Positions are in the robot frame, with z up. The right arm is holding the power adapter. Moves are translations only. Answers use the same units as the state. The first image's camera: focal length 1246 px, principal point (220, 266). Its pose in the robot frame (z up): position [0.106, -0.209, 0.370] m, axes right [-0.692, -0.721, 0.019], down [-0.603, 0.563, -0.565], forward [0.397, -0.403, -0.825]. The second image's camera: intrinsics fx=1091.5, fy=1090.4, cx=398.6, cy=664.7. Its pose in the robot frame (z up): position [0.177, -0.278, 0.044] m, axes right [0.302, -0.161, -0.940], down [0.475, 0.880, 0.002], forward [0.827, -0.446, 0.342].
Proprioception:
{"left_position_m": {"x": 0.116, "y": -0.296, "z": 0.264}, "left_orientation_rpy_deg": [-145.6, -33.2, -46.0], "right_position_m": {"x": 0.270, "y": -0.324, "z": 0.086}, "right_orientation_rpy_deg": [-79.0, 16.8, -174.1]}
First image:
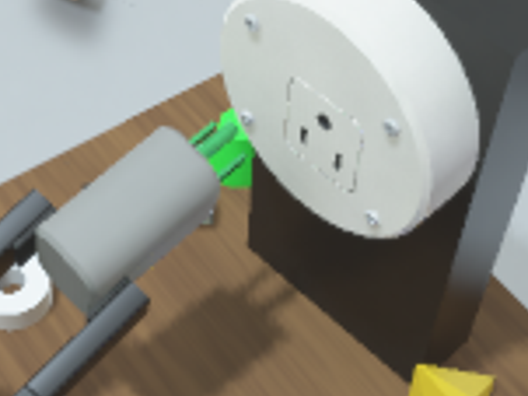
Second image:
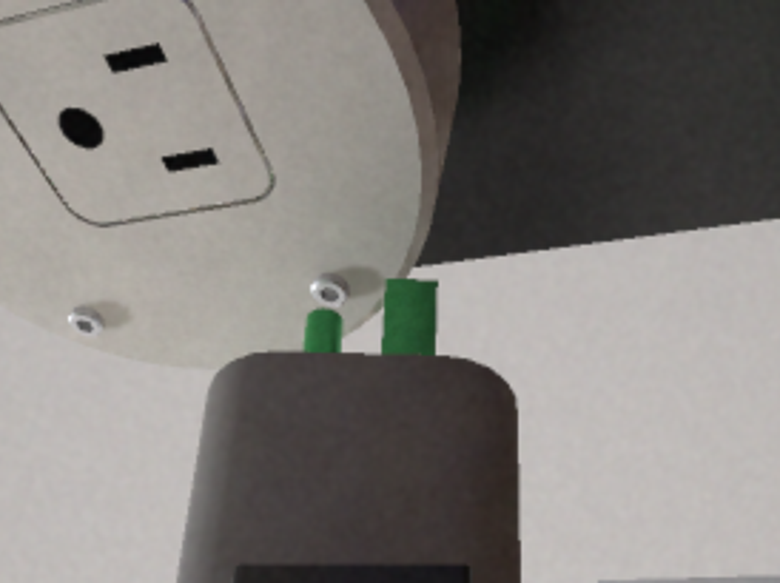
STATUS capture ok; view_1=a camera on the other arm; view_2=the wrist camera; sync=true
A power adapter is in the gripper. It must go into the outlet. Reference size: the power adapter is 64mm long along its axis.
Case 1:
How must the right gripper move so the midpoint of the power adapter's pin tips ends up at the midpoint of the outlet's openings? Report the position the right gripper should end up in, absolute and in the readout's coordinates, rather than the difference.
{"x": 0.241, "y": -0.329, "z": 0.107}

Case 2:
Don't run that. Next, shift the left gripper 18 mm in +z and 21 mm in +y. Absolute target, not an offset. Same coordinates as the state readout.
{"x": 0.116, "y": -0.275, "z": 0.282}
